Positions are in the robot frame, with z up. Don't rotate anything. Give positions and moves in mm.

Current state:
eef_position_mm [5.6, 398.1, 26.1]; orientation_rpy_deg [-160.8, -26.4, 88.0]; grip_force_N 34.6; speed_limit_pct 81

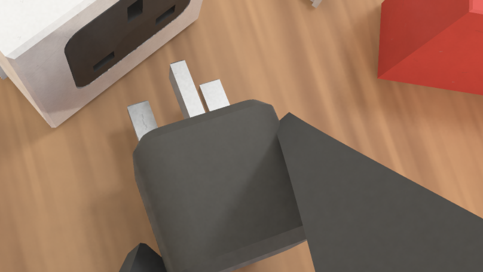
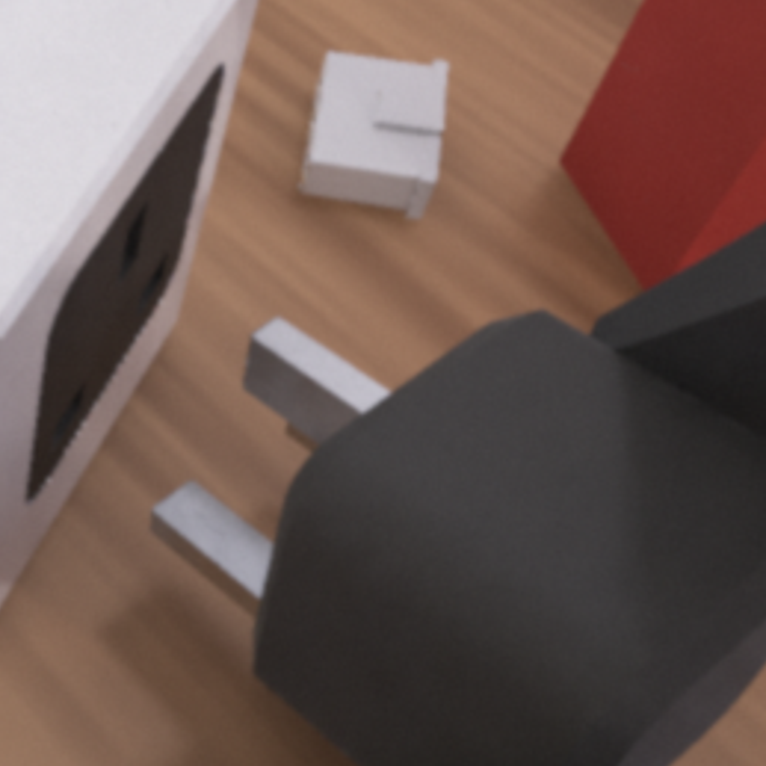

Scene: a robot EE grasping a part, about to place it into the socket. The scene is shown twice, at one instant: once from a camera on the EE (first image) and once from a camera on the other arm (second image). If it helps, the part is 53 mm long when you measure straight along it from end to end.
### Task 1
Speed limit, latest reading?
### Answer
81%
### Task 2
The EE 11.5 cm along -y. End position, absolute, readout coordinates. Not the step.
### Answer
[5.6, 283.1, 26.1]
